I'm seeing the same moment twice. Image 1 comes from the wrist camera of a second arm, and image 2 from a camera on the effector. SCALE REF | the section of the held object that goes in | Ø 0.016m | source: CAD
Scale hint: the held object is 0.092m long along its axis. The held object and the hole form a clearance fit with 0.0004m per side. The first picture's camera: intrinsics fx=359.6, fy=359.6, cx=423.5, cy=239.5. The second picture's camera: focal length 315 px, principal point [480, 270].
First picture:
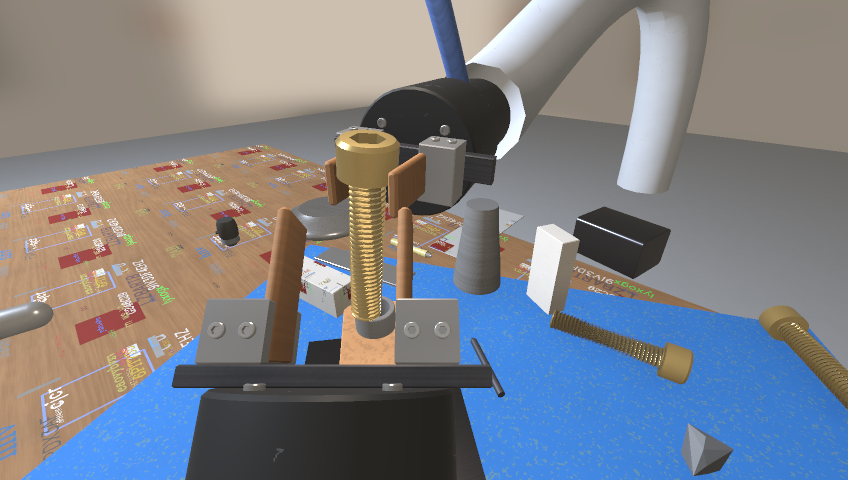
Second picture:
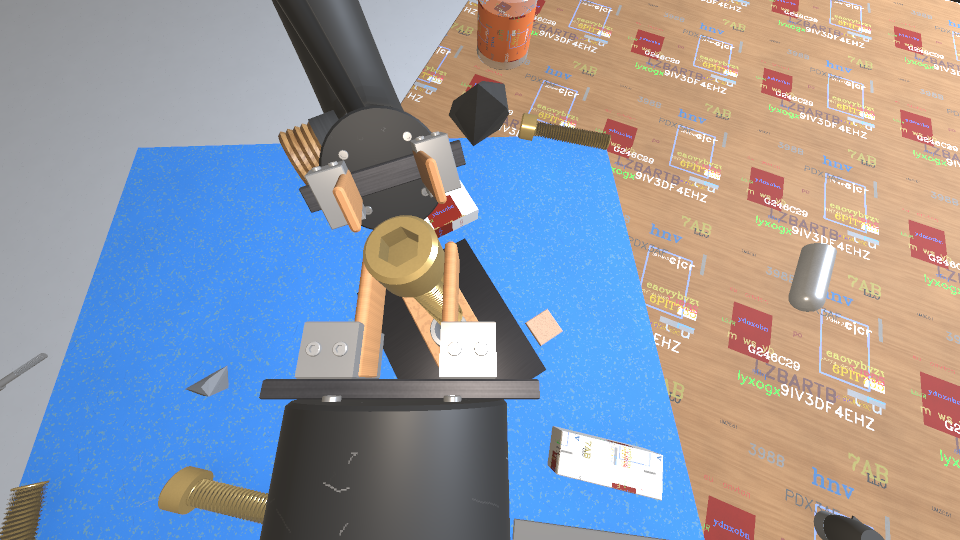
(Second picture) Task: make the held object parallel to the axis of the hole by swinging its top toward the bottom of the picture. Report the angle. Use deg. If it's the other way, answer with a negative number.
2.4
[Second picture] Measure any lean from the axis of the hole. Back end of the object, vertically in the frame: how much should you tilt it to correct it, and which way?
2.4°, down
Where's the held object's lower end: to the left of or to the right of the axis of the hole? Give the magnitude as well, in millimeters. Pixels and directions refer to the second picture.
right, 0.4 mm
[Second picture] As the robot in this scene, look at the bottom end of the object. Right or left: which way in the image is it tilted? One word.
right
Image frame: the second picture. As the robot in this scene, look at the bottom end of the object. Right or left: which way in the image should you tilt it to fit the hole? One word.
left
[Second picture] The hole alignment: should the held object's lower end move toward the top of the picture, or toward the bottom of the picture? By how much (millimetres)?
down, 7.4 mm
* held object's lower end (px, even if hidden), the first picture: [366, 311]
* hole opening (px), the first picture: [374, 307]
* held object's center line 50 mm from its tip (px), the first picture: [367, 231]
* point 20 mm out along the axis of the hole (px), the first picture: [371, 277]
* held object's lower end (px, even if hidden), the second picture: [449, 315]
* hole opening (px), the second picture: [449, 328]
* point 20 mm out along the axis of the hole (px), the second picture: [447, 322]
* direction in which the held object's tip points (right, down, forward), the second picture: [0.09, 0.37, 0.92]
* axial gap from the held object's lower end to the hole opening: 2.9 mm
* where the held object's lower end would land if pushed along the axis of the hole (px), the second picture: [450, 316]
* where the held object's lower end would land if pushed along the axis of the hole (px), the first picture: [366, 315]
